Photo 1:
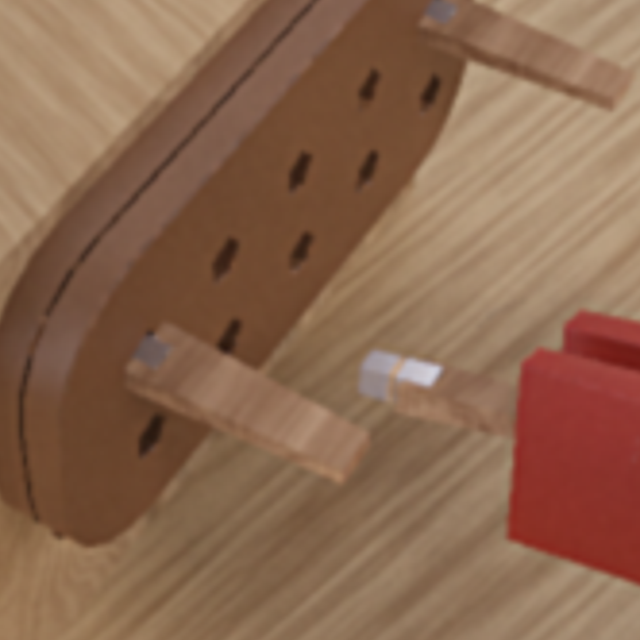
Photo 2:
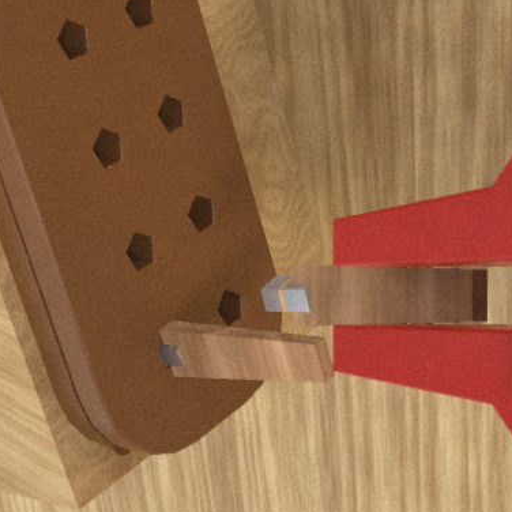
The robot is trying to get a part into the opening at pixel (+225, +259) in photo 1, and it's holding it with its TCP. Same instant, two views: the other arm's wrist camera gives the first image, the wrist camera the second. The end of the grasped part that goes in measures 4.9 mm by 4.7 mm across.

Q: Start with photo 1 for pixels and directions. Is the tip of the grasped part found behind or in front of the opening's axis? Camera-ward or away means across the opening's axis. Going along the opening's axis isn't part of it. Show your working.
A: Photo 1: tip at (367, 373), opening at (225, 259)
Photo 2: tip at (274, 295), opening at (141, 250)
Let g be the gap along the axis, d the offset away from photo 1's camera, and s the offset downward in photo 1
s ≈ 4.6 mm
In photo 1 it looks 19.3 mm out along the axis: 0.92 g + 0.38 d = 19.3
In photo 2 it looks 6.2 mm across the axis (down is positive): -0.85 d + 0.52 s = 6.2
Solving: g = 22.8 mm, d = -4.5 mm
So: In front
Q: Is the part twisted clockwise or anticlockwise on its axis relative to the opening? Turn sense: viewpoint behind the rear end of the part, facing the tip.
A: Clockwise
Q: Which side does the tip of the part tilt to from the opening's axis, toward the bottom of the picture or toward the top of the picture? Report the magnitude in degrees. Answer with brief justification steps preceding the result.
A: Tip at (367, 373)
10 mm back along its center line: (450, 395)
If it were straight, that would be at (447, 411)
The difference has a component of 15.8 px toward the top of the picture
At about 9.46 px/mm, that's 15.8 / 9.46 = 1.7 mm
Its rear end leans asin(1.7 / 10) = 10° that way, so its tip points toward the bottom of the picture
So: Down, 10°
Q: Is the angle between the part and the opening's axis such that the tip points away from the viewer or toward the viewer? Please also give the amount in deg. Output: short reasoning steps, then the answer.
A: If it were straight, the part would be seen about 72° from end-on
It's seen about 68° from end-on
Its rear end leans 72 - 68 = 4° toward the viewer, so its tip points away from the viewer
So: Away, 4°
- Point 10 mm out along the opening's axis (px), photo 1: (299, 294)
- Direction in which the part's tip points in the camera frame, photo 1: [-0.90, -0.15, 0.41]
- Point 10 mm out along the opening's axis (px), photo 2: (192, 249)
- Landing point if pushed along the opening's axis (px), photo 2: (149, 292)
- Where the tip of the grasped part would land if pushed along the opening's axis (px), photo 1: (194, 290)
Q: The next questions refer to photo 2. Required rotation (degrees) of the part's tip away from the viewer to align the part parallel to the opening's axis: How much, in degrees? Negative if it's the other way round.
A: -10
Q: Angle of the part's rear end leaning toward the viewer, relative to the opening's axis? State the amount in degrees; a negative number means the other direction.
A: 10
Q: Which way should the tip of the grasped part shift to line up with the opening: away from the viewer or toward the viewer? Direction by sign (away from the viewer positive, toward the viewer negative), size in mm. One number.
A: -1.8
